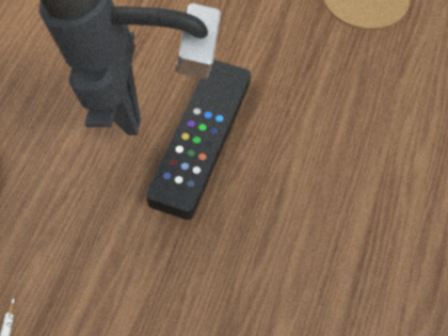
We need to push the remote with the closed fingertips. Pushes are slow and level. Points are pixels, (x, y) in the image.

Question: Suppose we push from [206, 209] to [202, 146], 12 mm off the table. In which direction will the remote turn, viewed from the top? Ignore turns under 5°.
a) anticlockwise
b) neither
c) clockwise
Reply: c
